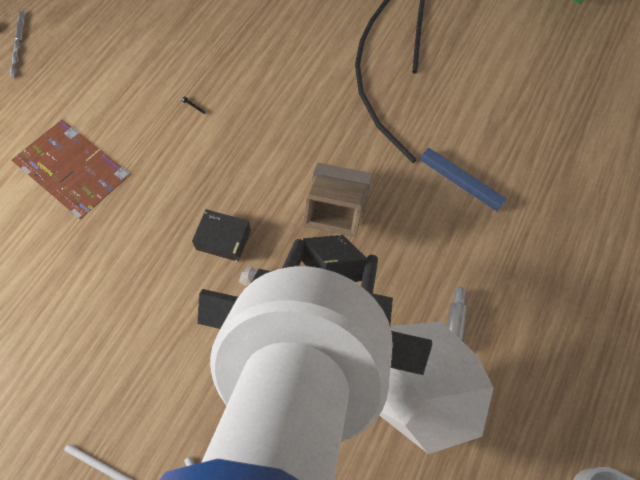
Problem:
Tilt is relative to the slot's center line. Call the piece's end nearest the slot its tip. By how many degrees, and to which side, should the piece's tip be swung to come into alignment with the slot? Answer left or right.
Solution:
31 degrees, right
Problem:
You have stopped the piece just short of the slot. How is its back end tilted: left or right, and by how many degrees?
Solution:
Right, 31°
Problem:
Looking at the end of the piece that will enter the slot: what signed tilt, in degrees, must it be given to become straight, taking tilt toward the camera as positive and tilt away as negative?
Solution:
15°
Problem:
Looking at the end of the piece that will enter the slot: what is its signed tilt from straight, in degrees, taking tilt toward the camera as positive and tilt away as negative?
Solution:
-15°
